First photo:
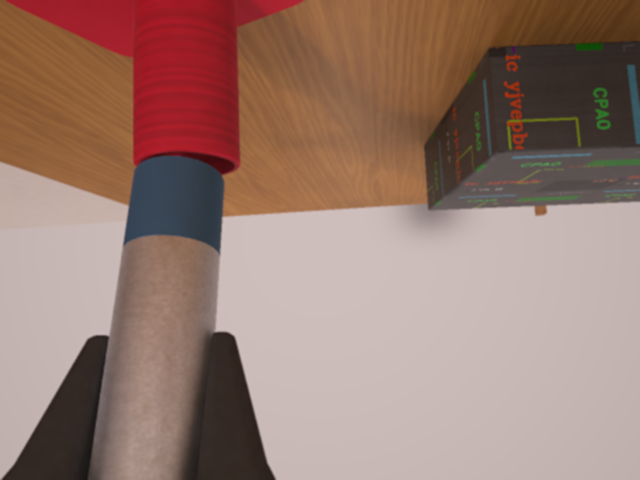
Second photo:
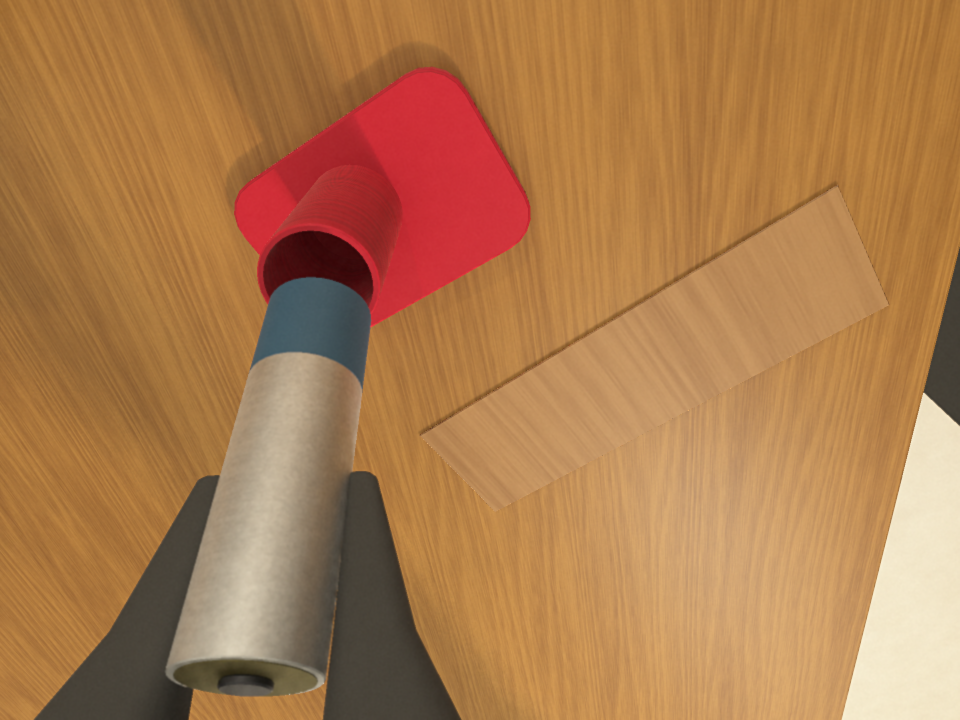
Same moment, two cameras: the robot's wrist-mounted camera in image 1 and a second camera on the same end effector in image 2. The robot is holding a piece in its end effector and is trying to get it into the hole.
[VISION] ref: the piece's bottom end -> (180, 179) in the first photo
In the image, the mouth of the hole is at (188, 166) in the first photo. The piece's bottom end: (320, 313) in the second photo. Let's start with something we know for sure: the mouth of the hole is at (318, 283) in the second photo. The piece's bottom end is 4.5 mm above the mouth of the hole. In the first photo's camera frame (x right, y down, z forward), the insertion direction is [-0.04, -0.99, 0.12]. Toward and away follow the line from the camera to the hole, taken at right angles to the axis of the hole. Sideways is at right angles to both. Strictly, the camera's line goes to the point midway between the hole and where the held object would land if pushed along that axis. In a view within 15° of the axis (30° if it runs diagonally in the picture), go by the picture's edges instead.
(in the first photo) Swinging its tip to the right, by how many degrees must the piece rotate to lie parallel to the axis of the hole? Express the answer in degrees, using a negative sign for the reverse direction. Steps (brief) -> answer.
Tip at (180, 179)
50 mm back along its center line: (157, 395)
If it were straight, that would be at (182, 394)
The difference has a component of 22.6 px to the left
At about 4.91 px/mm, that's 22.6 / 4.91 = 4.6 mm
Its tail end leans asin(4.6 / 50) = 5° that way, so its tip points to the right
Answer: -5
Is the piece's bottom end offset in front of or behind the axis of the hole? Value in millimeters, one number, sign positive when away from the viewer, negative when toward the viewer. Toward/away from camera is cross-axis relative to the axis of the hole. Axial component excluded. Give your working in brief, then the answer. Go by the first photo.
The first photo: tip at (180, 179), hole at (188, 166)
The second photo: tip at (320, 313), hole at (318, 283)
Let g be the gap along the axis, d the offset away from the first photo's camera, and s the offset to the right in the first photo
s ≈ -1.9 mm
In the first photo it looks 3.2 mm out along the axis: 0.97 g + 0.26 d = 3.2
In the second photo it looks 5.5 mm out along the axis: 0.47 g - 0.84 d + 0.28 s = 5.5
Solving: g = 4.5 mm, d = -4.6 mm
Answer: -4.6
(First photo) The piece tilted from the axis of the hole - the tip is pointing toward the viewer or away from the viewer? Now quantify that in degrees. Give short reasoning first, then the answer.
If it were straight, the piece would be seen about 77° from end-on
It's seen about 59° from end-on
Its tail end leans 77 - 59 = 18° toward the viewer, so its tip points away from the viewer
Answer: away, 18°
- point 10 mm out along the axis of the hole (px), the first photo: (188, 205)
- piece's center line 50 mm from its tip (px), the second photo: (275, 541)
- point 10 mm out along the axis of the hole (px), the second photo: (307, 304)
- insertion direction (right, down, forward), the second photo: [0.00, -0.52, 0.85]
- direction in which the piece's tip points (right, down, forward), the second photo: [-0.02, -0.76, 0.65]
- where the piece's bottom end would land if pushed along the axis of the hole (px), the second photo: (325, 303)
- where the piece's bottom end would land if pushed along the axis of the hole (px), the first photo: (179, 161)
